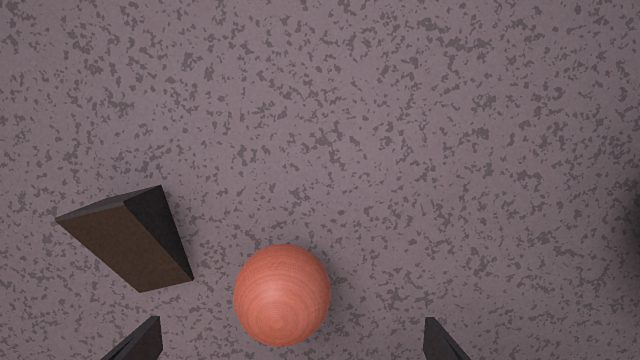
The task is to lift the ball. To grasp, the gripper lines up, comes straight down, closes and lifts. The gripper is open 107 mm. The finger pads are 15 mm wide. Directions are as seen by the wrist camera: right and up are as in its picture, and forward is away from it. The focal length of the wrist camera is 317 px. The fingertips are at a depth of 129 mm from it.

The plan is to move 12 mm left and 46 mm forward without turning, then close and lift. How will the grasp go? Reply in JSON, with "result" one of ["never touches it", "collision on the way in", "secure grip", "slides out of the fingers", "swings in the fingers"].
{"result": "secure grip"}
